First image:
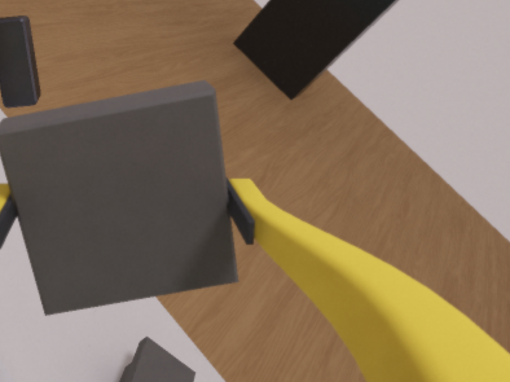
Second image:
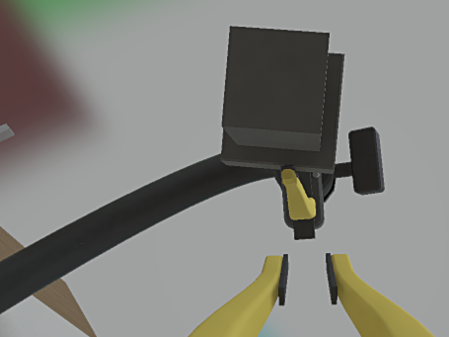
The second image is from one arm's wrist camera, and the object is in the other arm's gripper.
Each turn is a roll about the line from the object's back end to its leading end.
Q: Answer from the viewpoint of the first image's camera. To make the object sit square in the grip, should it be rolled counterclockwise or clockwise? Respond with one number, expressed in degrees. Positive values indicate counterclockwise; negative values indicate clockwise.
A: -9
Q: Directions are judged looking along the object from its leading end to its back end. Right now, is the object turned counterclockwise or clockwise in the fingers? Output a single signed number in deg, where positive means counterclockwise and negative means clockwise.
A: -9
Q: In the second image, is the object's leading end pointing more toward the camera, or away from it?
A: toward
